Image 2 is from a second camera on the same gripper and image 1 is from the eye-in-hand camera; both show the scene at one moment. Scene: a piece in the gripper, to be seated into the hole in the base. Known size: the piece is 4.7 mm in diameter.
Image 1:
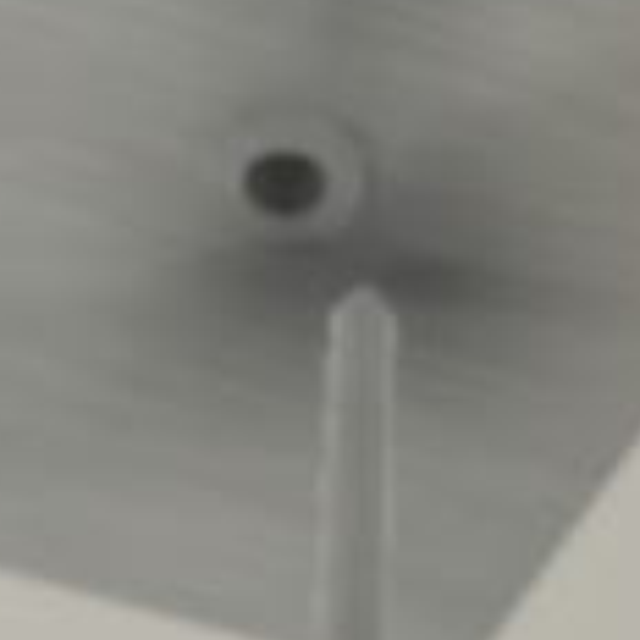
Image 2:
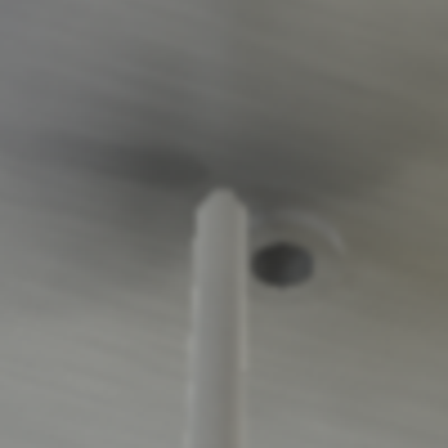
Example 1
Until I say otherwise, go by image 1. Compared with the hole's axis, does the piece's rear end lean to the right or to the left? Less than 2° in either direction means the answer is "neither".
neither
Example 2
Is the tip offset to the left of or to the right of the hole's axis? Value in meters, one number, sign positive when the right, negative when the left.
0.0063
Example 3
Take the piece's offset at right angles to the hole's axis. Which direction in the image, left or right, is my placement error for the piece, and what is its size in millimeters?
Right, 6.3 mm
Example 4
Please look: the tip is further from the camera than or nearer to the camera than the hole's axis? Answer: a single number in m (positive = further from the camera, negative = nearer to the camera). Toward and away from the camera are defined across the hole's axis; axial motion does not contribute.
0.0099
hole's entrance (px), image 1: (284, 184)
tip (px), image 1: (363, 296)
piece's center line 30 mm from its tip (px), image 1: (353, 599)
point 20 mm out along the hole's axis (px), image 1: (270, 371)
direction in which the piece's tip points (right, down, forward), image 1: [0.15, -0.69, 0.71]
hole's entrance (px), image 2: (282, 265)
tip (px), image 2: (222, 196)
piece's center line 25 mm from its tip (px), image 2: (216, 396)
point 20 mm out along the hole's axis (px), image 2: (283, 420)
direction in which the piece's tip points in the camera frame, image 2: [0.15, -0.69, 0.71]
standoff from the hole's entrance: 0.0011 m
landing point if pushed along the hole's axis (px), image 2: (223, 188)
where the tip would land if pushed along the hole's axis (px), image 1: (363, 286)
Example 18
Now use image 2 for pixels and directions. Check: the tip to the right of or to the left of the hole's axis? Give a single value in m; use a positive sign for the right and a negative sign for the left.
-0.0057
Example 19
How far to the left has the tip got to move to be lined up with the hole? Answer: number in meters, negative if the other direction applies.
-0.0057
